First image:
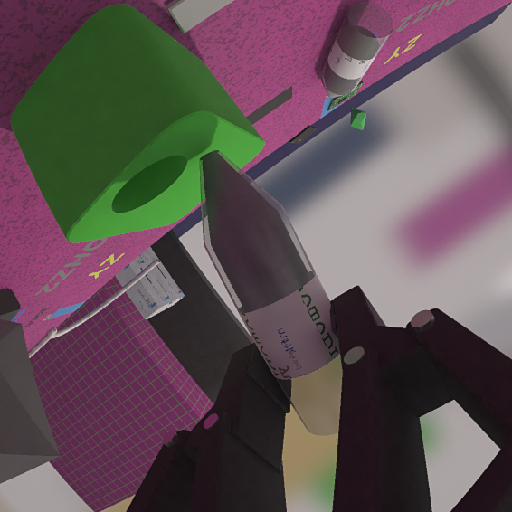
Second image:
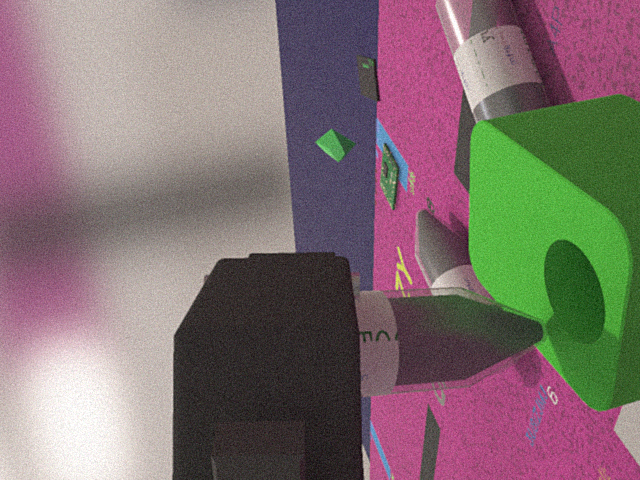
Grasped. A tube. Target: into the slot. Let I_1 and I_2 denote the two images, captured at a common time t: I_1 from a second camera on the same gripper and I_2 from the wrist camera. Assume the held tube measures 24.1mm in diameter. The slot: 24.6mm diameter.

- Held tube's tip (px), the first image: (209, 155)
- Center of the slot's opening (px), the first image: (150, 185)
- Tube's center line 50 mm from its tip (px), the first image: (289, 316)
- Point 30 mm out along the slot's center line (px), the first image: (213, 276)
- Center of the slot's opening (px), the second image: (572, 291)
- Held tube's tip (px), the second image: (540, 331)
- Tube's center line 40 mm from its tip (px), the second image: (388, 341)
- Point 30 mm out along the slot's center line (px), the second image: (451, 322)
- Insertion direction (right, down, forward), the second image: [0.96, -0.21, 0.20]
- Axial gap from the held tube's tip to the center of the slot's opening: 2.4 mm
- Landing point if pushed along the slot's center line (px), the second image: (549, 328)
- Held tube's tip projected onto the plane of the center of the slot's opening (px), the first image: (204, 148)
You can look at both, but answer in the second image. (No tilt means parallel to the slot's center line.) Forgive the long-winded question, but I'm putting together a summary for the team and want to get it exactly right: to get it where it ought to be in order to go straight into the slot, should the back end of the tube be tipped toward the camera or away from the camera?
Away
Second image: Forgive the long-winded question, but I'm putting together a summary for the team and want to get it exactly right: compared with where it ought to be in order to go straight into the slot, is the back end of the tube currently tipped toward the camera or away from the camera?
Toward
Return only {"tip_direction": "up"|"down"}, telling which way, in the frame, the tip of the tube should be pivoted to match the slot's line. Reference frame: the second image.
{"tip_direction": "up"}
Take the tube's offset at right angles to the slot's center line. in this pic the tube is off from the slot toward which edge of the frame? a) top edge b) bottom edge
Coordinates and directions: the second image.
b
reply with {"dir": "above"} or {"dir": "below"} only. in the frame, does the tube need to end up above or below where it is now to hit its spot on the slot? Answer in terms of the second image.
{"dir": "above"}
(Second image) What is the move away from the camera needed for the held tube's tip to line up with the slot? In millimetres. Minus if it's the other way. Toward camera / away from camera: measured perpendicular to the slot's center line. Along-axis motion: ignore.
-16.6
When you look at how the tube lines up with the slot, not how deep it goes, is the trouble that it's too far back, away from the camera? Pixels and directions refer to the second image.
Yes
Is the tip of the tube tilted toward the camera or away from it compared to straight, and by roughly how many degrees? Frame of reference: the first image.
Toward the camera, 6°
